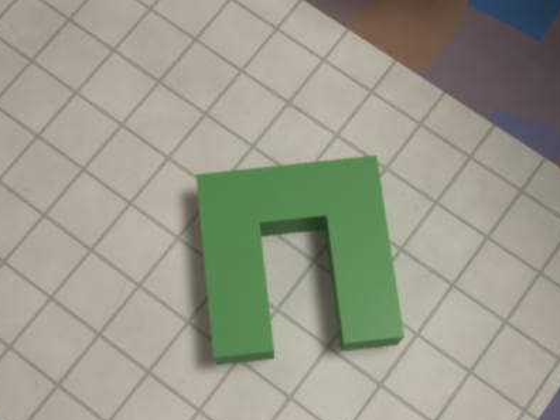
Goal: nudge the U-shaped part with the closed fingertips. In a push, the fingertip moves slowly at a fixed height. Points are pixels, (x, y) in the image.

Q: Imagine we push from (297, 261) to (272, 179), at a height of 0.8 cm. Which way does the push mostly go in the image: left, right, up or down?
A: up

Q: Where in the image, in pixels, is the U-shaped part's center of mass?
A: (295, 250)

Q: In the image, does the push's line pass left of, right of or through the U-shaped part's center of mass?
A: Through it

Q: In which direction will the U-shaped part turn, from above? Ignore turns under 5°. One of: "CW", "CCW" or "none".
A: none
